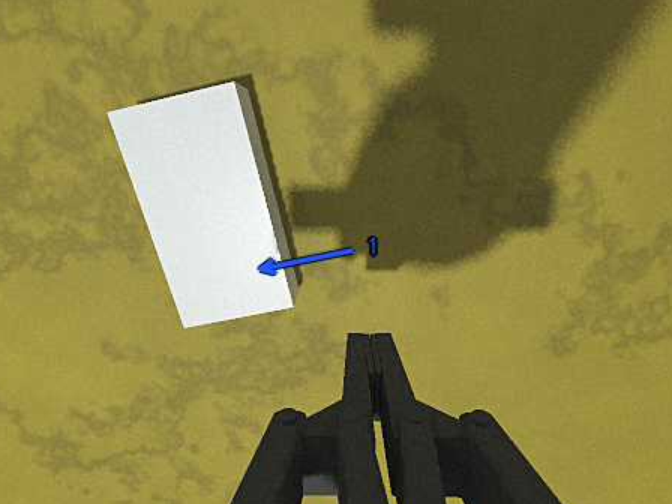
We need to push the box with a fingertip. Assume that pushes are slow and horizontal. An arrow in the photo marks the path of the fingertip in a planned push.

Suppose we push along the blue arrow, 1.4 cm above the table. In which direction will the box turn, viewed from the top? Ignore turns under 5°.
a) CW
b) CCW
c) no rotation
a
